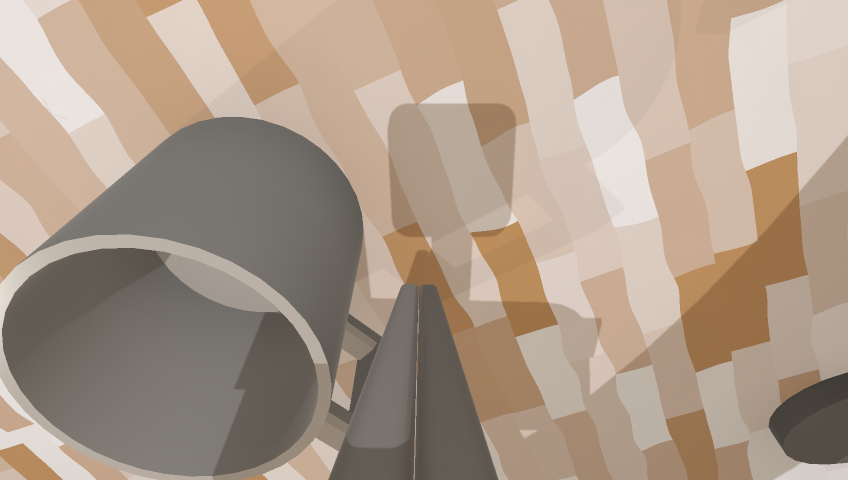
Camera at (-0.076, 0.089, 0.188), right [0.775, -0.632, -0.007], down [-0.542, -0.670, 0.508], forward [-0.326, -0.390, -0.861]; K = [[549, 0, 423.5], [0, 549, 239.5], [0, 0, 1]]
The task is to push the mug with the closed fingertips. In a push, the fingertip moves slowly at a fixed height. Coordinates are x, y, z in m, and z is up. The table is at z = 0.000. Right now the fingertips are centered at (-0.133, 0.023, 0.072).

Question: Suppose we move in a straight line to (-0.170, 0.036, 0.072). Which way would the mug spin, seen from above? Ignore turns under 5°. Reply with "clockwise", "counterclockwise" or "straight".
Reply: straight

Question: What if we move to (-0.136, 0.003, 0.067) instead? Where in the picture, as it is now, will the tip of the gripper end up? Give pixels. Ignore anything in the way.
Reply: (454, 340)

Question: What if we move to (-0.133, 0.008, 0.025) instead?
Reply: (448, 246)
